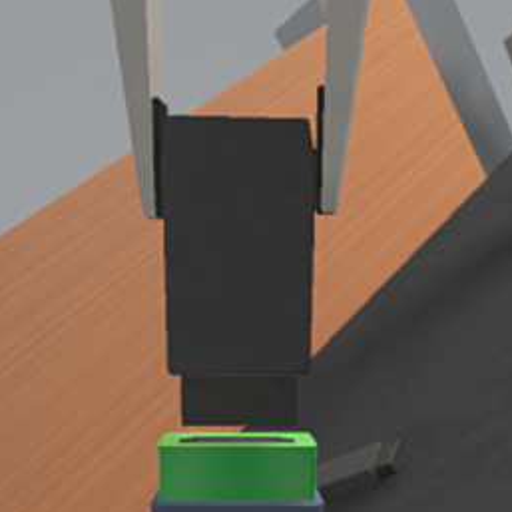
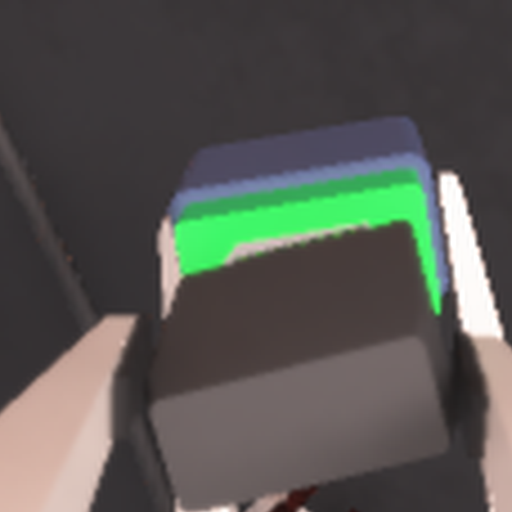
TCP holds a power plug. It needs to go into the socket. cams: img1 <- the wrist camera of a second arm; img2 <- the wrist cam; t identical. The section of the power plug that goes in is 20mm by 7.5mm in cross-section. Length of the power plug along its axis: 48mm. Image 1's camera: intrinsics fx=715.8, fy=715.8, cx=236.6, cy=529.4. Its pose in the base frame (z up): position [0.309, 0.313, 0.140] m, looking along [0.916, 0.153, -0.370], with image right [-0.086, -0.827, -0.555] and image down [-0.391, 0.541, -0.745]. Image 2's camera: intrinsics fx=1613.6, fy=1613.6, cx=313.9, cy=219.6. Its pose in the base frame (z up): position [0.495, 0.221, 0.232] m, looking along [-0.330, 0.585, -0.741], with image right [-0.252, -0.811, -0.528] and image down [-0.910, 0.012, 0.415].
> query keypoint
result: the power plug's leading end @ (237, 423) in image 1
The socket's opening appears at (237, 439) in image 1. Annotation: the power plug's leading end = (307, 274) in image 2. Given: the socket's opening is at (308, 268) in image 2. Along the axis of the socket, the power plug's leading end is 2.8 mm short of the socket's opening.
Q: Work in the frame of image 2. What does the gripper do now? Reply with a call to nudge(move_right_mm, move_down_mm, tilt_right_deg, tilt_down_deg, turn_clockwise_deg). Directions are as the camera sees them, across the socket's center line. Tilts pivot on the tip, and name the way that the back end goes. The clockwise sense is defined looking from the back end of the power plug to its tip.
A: nudge(0.0, 0.1, 0, 0, 5)
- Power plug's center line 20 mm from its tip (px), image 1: (237, 305)
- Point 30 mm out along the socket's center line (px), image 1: (237, 260)
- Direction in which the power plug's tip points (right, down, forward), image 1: [0.00, 0.96, 0.27]
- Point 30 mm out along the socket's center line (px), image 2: (304, 350)
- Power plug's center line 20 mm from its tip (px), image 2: (305, 327)
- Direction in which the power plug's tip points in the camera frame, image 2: [0.01, -0.22, 0.98]
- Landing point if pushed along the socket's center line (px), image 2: (308, 267)
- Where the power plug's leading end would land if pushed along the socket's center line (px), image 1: (237, 439)
